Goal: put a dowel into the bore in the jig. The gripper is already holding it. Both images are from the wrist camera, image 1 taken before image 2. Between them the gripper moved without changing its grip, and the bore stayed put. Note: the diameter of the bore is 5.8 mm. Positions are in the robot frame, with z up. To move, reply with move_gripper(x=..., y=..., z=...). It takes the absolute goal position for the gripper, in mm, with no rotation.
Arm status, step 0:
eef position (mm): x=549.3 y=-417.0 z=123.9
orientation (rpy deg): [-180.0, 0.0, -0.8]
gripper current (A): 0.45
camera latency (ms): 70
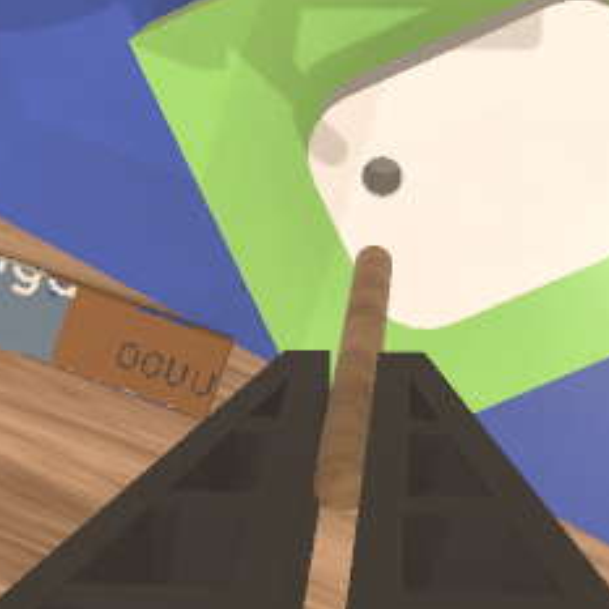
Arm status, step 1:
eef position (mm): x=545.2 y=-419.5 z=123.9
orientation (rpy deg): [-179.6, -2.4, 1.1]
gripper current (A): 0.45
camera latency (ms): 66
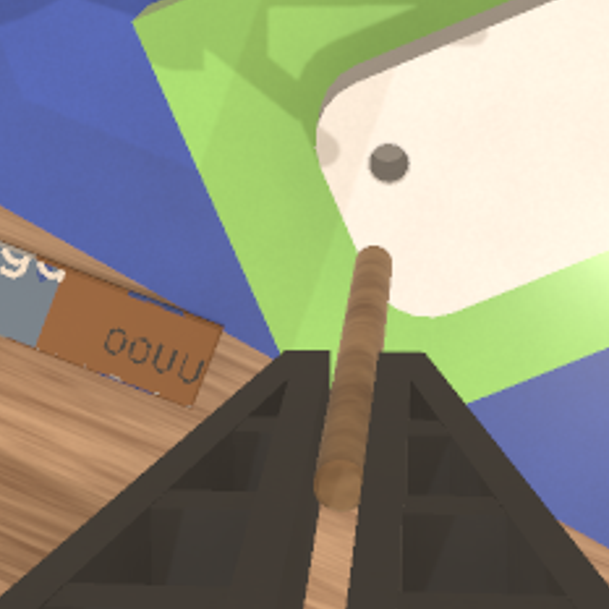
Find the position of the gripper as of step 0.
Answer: x=549.3 y=-417.0 z=123.9
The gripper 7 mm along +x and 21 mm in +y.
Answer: move_gripper(x=552.2, y=-398.5, z=123.9)
